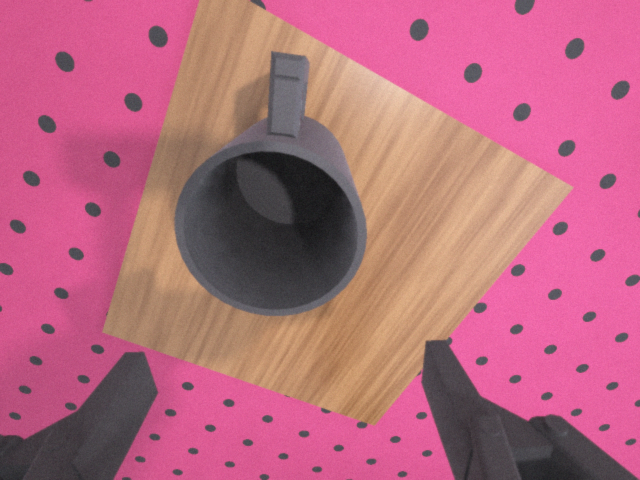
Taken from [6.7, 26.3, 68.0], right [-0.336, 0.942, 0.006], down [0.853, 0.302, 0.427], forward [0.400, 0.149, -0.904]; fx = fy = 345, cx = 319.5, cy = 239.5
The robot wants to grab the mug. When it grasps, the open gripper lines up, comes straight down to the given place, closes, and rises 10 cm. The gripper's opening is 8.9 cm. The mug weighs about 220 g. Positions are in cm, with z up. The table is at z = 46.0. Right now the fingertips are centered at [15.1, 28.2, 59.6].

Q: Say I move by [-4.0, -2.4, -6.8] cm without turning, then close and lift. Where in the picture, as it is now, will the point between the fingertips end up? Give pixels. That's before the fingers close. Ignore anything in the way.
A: [274, 176]

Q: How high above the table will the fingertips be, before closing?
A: 6.8 cm

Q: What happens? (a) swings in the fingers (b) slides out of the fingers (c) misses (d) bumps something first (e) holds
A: e
